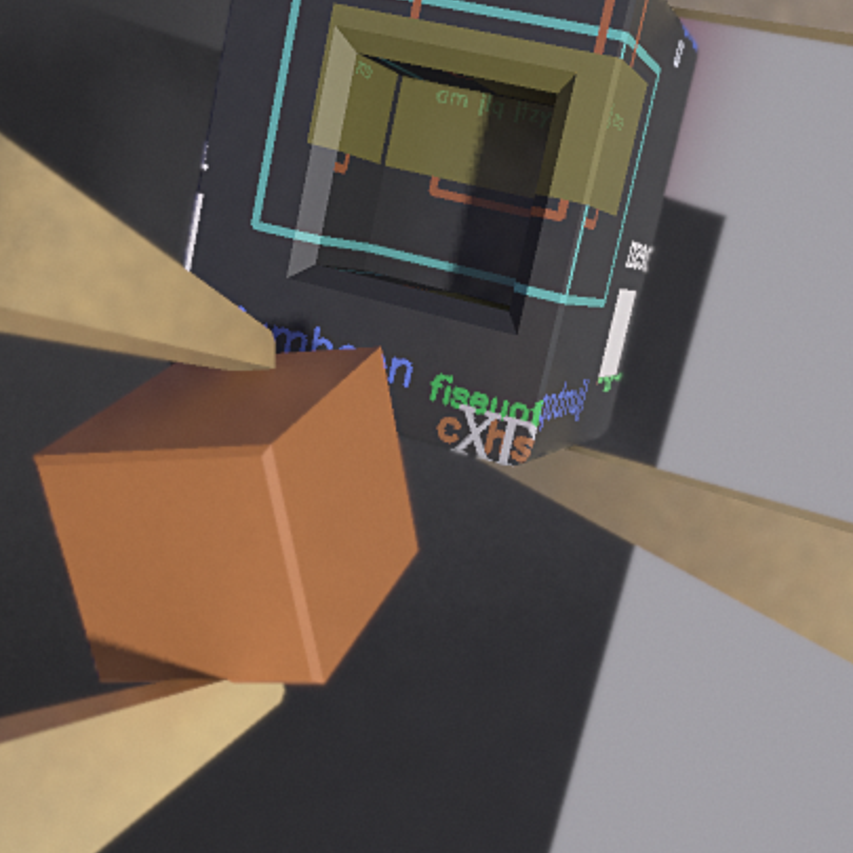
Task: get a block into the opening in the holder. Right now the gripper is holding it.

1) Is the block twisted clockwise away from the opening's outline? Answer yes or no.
No
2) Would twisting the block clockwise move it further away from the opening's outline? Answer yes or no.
No
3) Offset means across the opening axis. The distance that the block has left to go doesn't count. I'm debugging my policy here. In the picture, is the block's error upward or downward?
Downward
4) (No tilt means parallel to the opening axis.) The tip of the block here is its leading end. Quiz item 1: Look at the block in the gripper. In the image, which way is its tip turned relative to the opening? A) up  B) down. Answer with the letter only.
A
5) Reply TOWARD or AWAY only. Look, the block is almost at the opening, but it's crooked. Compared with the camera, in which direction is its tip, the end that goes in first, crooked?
AWAY
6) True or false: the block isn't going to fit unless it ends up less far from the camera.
True
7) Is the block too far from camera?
Yes
